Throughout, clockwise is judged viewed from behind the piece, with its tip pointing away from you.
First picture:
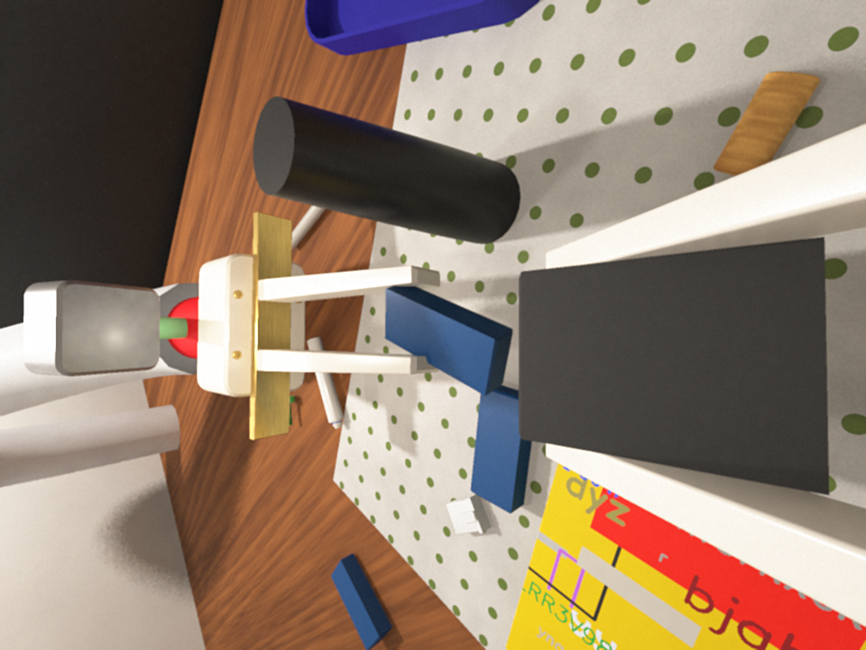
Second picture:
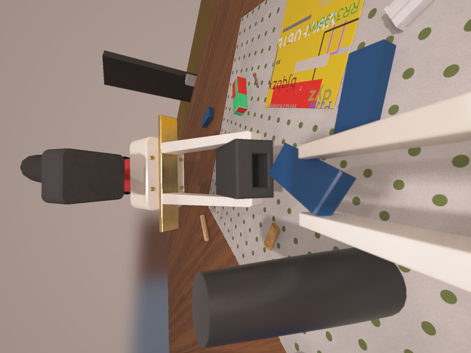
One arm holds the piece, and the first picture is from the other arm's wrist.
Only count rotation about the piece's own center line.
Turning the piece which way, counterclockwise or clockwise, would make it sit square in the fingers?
counterclockwise
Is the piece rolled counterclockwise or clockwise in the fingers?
clockwise
